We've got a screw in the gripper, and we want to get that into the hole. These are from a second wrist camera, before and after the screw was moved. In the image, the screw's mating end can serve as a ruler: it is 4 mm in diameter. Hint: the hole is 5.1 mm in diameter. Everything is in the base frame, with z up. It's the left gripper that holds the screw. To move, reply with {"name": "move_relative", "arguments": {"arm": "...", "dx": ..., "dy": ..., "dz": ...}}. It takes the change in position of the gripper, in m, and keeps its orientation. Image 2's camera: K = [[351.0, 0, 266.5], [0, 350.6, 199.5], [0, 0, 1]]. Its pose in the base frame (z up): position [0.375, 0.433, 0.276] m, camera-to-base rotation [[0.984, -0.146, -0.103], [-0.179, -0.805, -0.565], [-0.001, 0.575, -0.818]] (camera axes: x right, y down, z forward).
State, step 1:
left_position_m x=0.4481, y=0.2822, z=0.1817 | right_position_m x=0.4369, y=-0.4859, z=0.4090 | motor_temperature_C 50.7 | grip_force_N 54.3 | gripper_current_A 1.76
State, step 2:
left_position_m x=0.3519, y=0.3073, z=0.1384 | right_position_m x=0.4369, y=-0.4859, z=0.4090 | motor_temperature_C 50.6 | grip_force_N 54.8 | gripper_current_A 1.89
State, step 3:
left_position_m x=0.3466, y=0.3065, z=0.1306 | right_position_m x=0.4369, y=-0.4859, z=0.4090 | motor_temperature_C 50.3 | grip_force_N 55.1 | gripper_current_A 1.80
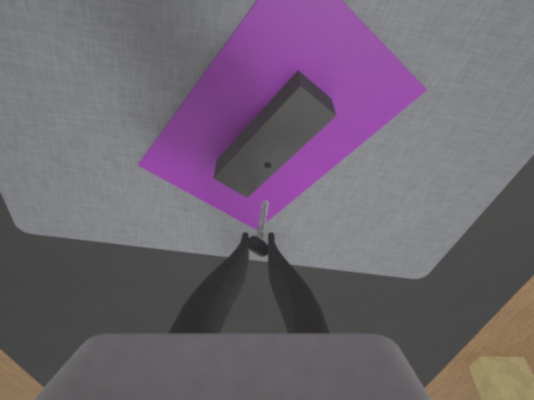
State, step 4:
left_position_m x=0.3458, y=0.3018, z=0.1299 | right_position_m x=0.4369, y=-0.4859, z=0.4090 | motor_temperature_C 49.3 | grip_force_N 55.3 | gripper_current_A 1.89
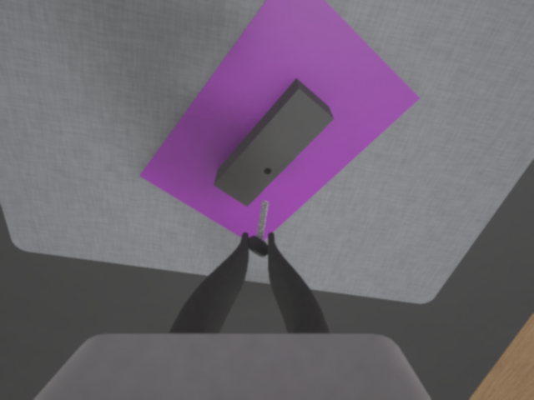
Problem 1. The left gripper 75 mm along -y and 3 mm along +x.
{"name": "move_relative", "arguments": {"arm": "left", "dx": 0.0030, "dy": -0.0750, "dz": 0.0000}}
